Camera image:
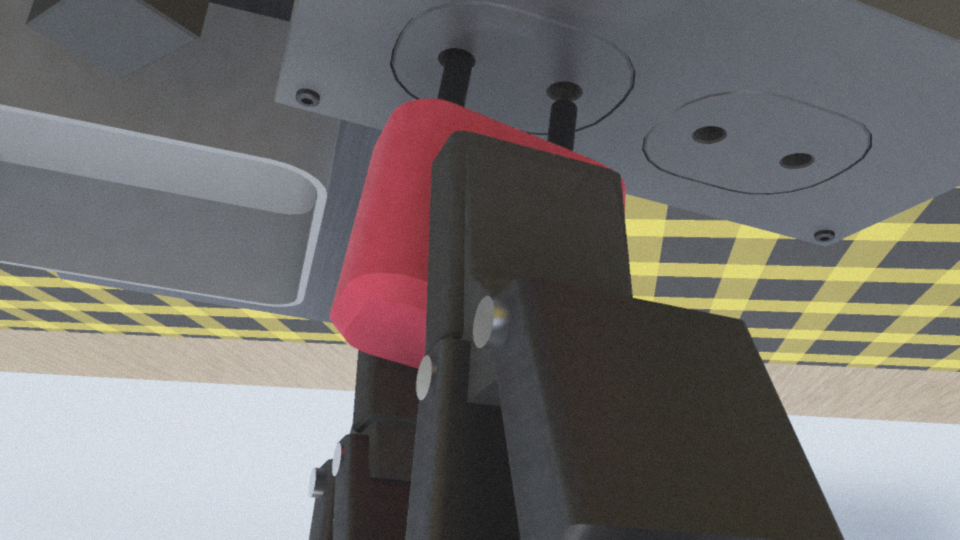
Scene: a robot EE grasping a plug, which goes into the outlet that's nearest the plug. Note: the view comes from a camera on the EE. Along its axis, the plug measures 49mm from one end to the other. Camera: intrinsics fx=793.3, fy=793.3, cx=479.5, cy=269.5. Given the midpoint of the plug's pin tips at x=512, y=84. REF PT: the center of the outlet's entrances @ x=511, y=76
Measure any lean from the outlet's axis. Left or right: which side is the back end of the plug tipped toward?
Left

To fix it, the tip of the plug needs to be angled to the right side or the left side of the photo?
It needs to be angled to the left side.

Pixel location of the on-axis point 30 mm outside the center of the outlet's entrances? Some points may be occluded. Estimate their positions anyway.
x=497, y=245

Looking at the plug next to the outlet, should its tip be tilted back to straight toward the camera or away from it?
Its tip should be tilted back toward the camera.

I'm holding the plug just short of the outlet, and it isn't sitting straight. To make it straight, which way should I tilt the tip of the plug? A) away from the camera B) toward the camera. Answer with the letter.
B

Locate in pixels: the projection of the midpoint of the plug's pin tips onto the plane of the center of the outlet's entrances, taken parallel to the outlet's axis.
x=513, y=76

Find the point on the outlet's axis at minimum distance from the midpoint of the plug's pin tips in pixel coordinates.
x=511, y=84

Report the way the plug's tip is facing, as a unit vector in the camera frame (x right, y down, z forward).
[0.13, -0.85, 0.51]

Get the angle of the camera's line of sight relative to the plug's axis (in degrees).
46

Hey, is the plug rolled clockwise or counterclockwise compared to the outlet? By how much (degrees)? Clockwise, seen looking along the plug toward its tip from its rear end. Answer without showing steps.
2° clockwise

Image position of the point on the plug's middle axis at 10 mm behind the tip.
x=505, y=131

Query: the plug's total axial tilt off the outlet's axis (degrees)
10
